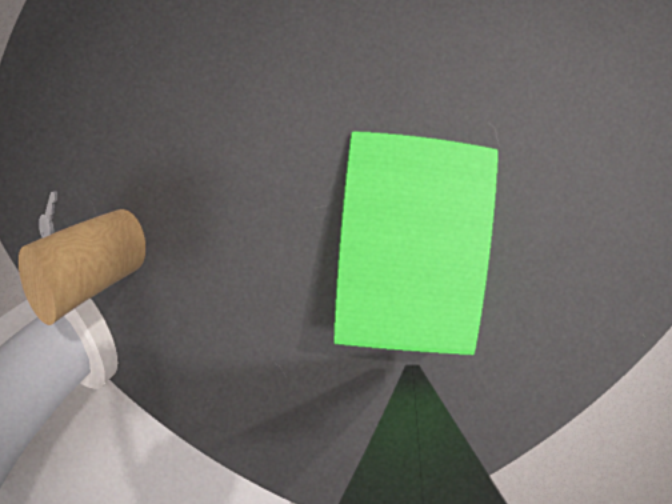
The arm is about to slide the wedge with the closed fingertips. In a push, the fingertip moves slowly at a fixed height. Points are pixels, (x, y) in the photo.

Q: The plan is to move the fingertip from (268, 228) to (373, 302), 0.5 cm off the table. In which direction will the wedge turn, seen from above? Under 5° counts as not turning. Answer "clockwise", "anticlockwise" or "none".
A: anticlockwise
